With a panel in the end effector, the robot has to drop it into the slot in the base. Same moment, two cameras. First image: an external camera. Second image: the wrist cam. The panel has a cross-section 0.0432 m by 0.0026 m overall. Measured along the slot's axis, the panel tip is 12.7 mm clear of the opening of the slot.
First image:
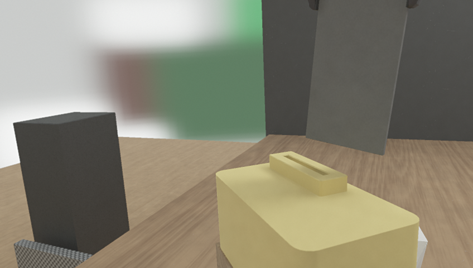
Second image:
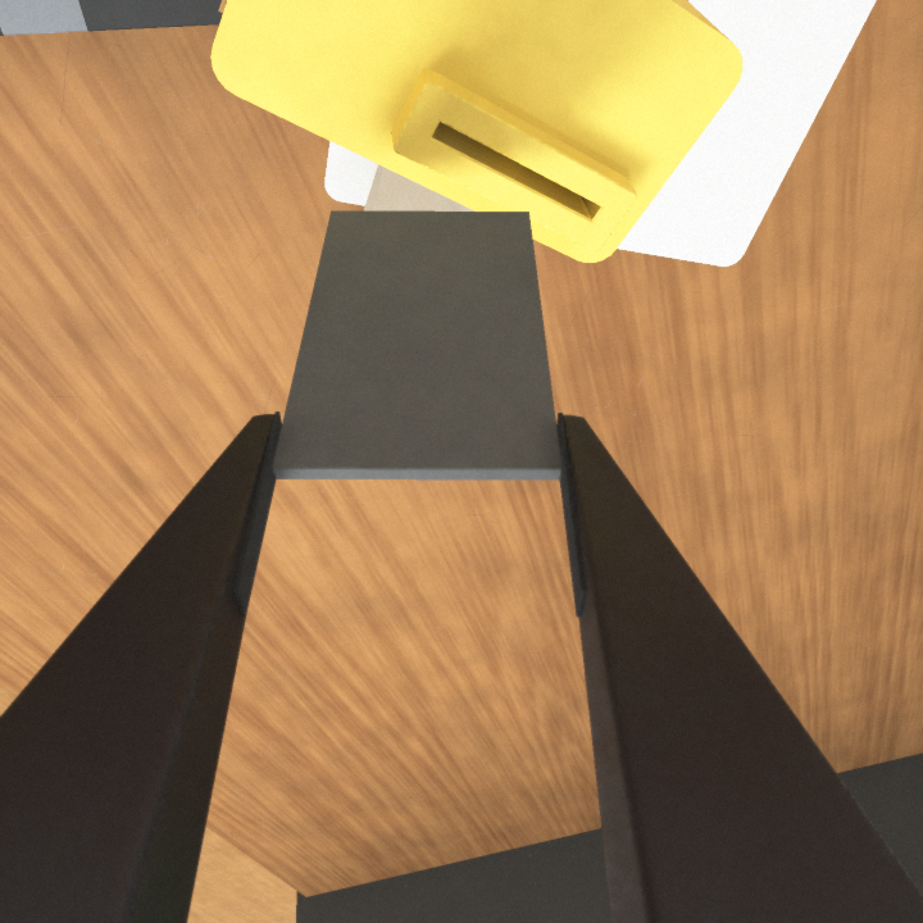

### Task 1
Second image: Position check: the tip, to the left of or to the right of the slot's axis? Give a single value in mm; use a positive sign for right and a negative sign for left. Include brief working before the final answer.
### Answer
Tip at [430, 216], slot at [520, 174]
Gap along the axis ≈ 12.7 mm
Pushed straight in, it lands at [425, 189]
Its miss has a component of 95.6 px left
Scale that way ≈ 4.37 px/mm
Offset = 95.6 / 4.37 = 21.9 mm
Answer: -21.9
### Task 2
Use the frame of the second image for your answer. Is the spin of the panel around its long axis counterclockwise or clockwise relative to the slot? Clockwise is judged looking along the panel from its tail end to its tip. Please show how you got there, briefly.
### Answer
Across its tip, its midline runs from [331, 215] to [528, 216]
Matched to the slot, that would run from [339, 169] to [513, 259]
So it's rolled about 29° counterclockwise
Answer: Counterclockwise
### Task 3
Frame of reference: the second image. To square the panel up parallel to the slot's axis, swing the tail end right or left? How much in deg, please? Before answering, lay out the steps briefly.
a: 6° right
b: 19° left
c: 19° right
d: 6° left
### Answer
Tip at [430, 216]
50 mm back along its center line: [423, 355]
If it were straight, that would be at [455, 352]
The difference has a component of 31.1 px left
At about 5.67 px/mm, that's 31.1 / 5.67 = 5.5 mm
Its tail end leans asin(5.5 / 50) = 6° that way, so its tip points right
Answer: a
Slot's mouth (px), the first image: [303, 163]
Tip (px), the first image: [342, 145]
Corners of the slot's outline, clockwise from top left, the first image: [282, 155], [287, 154], [329, 173], [323, 174]
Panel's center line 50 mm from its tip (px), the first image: [354, 50]
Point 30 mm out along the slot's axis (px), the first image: [303, 112]
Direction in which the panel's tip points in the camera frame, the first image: [-0.04, 0.96, 0.26]
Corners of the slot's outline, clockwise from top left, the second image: [440, 122], [601, 207], [592, 220], [431, 138]
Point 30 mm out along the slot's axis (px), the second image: [544, 239]
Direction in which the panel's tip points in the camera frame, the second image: [0.00, -0.70, 0.71]
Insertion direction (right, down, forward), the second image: [-0.11, -0.69, 0.71]
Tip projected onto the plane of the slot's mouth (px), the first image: [342, 168]
